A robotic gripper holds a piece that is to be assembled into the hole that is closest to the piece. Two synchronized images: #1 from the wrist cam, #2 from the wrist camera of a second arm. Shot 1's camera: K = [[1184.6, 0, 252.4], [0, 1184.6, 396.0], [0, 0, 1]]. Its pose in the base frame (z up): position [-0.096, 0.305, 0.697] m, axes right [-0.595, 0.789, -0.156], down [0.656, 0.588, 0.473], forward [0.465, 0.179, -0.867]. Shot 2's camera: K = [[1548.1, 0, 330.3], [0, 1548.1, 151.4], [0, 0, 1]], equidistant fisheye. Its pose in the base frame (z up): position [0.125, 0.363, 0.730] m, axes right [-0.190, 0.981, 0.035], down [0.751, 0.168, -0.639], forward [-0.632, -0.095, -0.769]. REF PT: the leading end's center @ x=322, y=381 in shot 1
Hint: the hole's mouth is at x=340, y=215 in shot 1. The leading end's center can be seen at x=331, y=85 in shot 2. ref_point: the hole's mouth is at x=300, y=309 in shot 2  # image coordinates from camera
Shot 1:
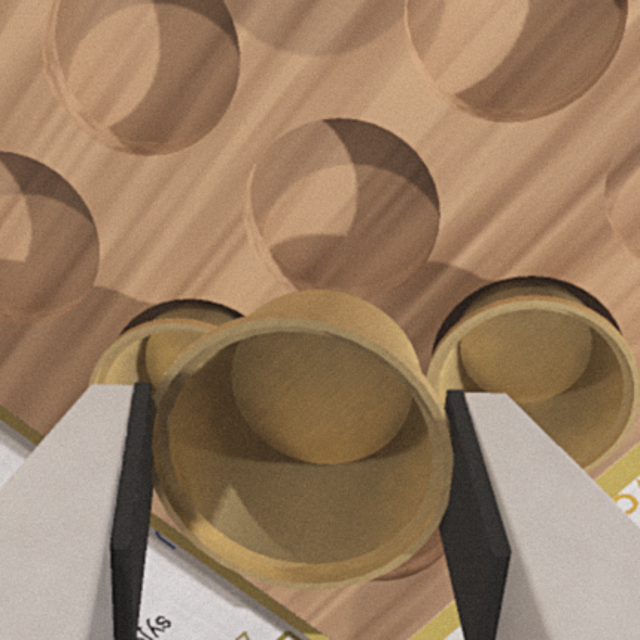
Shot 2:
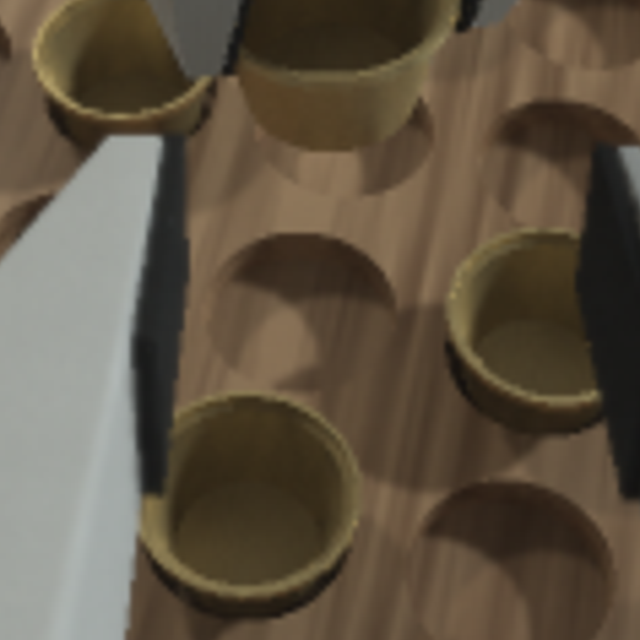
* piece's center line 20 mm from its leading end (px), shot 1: x=297, y=456
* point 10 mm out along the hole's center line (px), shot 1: x=334, y=235
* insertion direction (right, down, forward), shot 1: [0.16, -0.47, 0.87]
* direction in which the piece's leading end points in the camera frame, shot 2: [0.01, 0.64, 0.77]
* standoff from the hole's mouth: 60.0 mm
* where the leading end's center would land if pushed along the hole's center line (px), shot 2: x=319, y=309
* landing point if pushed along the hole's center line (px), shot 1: x=357, y=224

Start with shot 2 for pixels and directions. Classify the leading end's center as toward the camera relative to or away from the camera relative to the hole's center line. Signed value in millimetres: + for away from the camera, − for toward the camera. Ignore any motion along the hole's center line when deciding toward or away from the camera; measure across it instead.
0.2

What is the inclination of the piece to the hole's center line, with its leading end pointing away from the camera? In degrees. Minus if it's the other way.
0

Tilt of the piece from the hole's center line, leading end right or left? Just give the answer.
right
